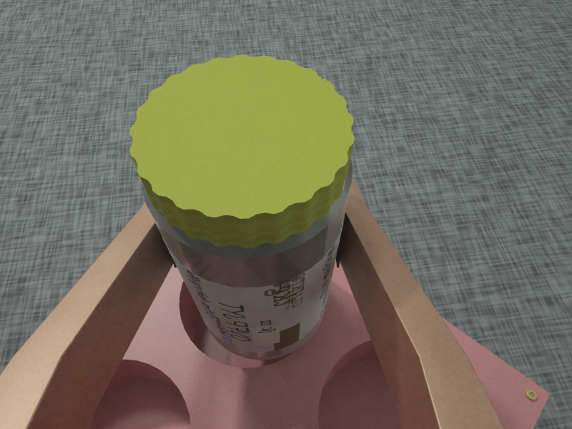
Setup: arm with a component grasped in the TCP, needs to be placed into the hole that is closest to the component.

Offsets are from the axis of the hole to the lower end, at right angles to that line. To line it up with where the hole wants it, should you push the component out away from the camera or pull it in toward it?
Push out

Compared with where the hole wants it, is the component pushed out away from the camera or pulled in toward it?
Pulled in

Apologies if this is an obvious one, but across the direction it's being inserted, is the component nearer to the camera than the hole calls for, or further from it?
nearer

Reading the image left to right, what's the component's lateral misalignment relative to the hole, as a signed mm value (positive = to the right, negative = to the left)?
+5.5 mm

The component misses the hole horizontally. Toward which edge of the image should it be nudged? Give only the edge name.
left
